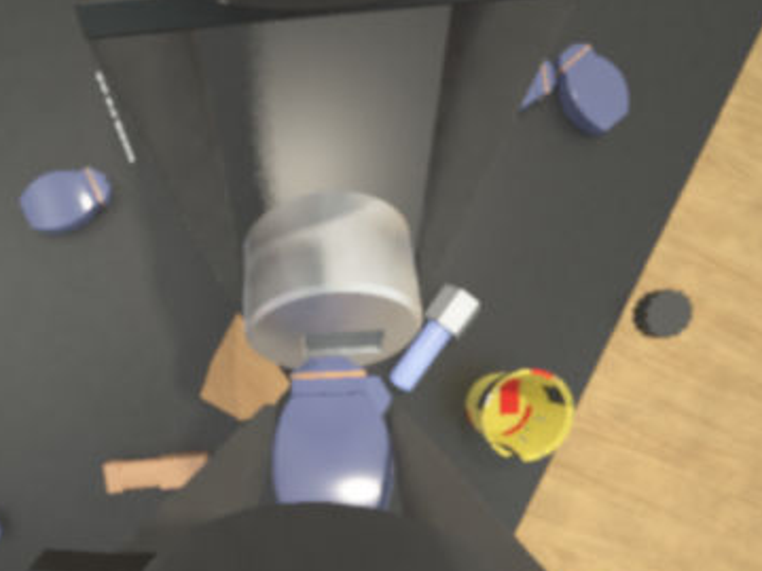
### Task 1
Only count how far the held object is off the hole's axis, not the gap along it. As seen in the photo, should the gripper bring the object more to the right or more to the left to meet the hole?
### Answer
It should bring it more to the right.

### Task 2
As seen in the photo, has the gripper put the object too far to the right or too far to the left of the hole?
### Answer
It has put it too far to the left.

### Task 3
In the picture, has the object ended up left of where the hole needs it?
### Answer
Yes
